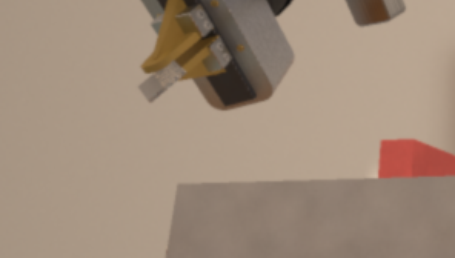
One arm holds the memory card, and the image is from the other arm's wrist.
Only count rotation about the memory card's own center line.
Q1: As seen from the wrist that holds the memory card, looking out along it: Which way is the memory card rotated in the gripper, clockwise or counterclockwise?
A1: Clockwise
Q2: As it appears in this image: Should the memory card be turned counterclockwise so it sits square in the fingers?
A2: No
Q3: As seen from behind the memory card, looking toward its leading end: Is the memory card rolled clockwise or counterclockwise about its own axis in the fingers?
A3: Clockwise
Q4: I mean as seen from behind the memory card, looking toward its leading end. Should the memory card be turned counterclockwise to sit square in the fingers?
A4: Yes
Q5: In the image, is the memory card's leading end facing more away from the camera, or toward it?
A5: Toward
